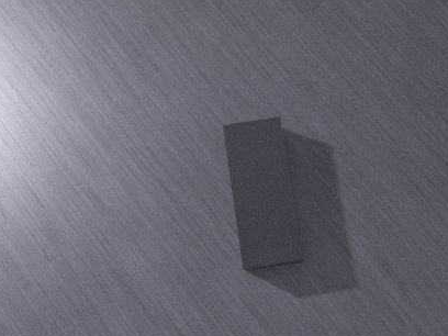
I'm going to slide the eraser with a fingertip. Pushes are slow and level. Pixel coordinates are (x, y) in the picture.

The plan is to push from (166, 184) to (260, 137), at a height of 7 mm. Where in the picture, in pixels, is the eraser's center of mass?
(263, 193)

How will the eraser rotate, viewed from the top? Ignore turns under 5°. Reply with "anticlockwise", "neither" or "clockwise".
clockwise
